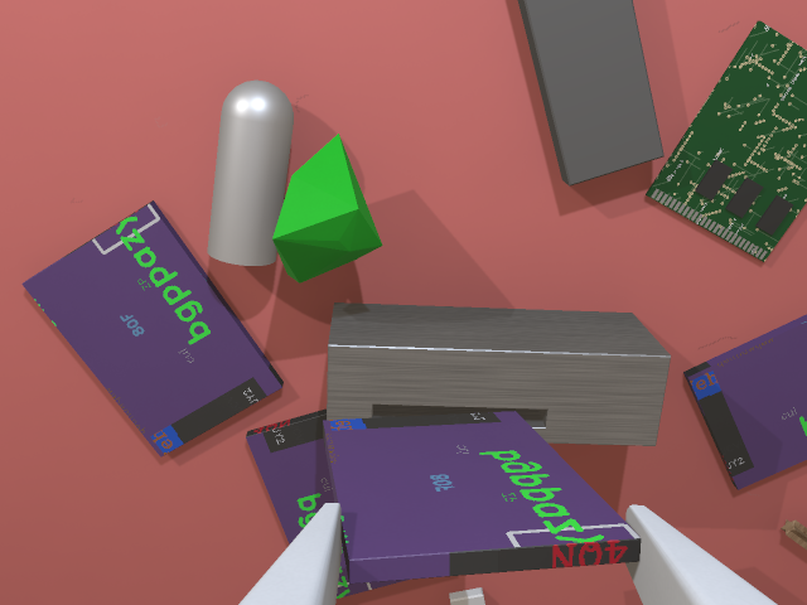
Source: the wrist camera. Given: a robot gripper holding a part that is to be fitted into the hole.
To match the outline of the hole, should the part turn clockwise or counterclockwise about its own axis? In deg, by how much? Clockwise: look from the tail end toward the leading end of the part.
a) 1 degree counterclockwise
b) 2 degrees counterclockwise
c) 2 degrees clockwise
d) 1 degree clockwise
c
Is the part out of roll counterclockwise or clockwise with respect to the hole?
Counterclockwise
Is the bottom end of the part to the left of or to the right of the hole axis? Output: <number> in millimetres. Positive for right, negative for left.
-12.8
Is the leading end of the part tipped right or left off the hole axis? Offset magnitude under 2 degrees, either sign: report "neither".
Left
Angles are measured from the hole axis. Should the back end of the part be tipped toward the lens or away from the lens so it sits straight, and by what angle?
Away from the lens, 8°
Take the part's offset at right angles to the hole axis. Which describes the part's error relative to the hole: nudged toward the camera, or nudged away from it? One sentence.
It's nudged toward the camera.
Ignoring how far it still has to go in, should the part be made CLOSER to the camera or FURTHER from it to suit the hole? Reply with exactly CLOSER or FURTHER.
FURTHER
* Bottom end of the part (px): (420, 423)
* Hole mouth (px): (459, 416)
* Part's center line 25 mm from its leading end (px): (437, 452)
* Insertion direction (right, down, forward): [-0.03, -0.32, 0.95]
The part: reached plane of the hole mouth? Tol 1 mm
No
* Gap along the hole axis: 32.9 mm
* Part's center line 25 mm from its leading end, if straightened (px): (425, 467)
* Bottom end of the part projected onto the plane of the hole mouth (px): (415, 377)
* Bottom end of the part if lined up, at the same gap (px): (470, 466)
